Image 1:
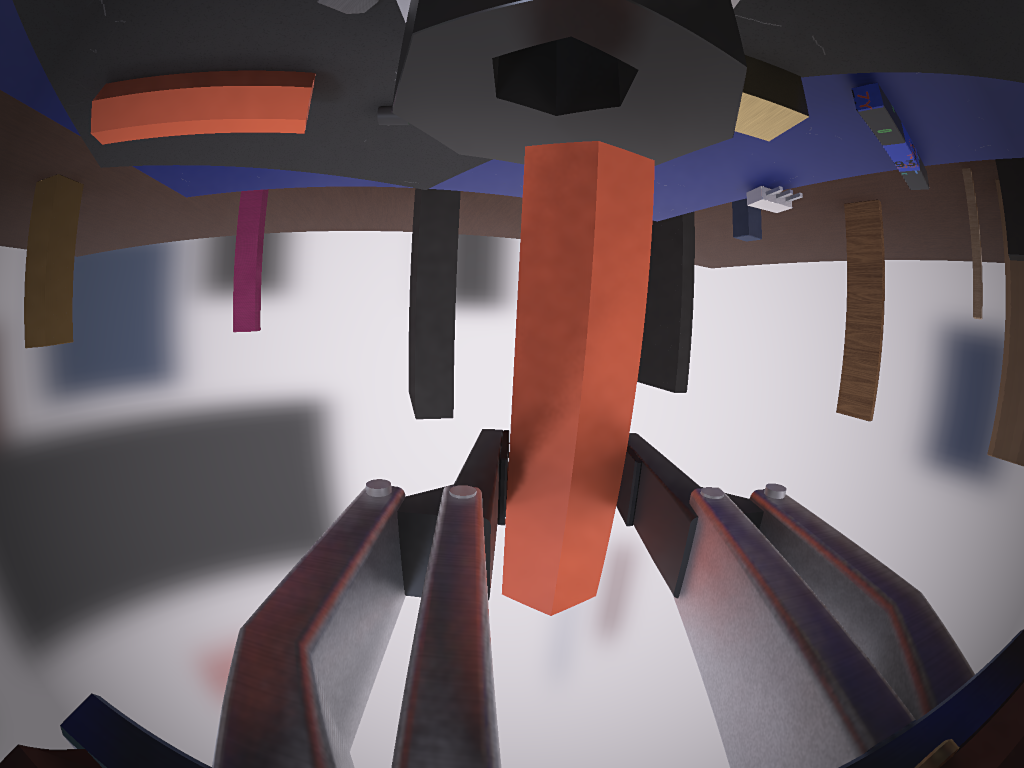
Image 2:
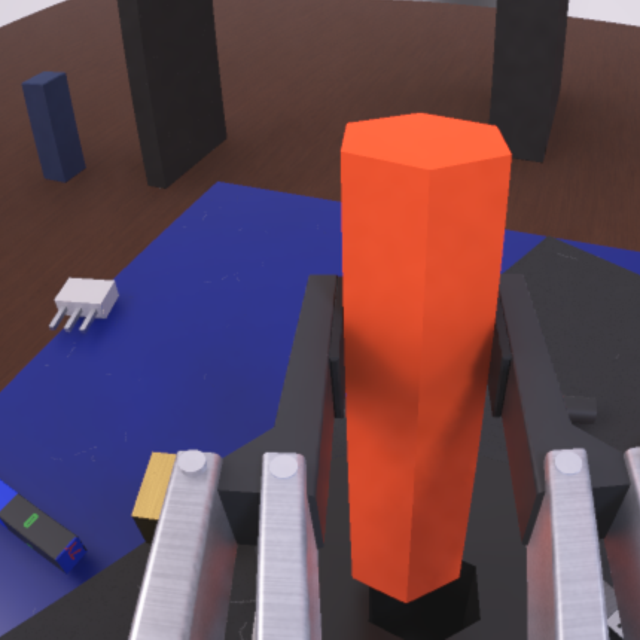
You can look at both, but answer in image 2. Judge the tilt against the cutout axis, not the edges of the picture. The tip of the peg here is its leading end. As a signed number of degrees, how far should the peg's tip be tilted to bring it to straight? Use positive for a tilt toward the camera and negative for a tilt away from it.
-7°
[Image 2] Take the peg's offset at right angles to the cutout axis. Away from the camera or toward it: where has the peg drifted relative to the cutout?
Away from it
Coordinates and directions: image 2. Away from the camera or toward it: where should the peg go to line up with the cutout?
Toward it
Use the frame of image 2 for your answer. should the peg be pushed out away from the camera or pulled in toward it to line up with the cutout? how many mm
pulled in toward the camera, 2.9 mm
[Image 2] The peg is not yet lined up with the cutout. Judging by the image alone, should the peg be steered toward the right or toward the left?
Toward the right
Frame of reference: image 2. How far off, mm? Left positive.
6.6 mm
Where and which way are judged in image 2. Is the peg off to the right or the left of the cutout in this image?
The left
